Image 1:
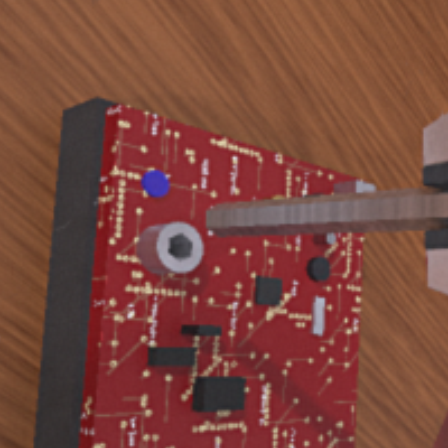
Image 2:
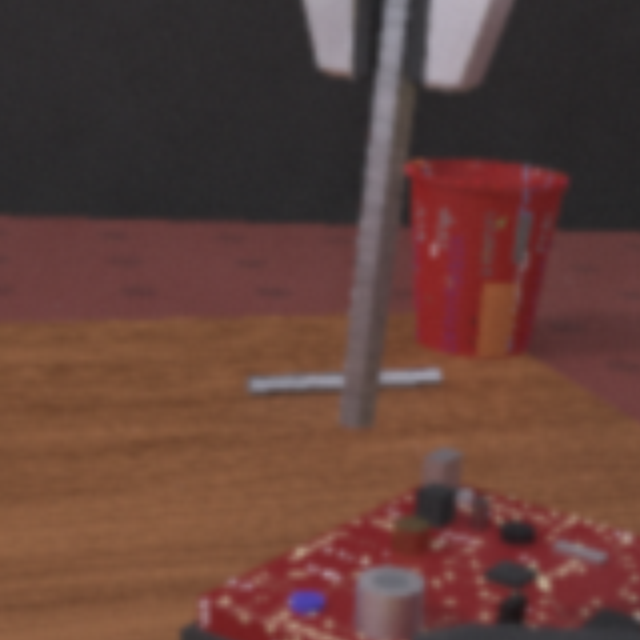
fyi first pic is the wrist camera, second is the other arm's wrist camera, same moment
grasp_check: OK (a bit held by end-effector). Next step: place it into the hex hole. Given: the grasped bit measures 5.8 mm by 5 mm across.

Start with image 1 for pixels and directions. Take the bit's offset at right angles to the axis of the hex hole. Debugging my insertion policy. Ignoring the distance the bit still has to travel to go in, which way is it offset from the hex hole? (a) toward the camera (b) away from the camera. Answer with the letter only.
a

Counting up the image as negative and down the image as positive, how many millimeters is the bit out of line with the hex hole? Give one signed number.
-4.1 mm

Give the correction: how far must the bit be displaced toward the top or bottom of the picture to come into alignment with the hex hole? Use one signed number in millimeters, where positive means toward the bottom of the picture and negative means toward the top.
+4.1 mm

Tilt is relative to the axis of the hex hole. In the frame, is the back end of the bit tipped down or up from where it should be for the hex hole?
down

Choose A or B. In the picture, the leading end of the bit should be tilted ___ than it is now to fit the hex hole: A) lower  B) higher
A
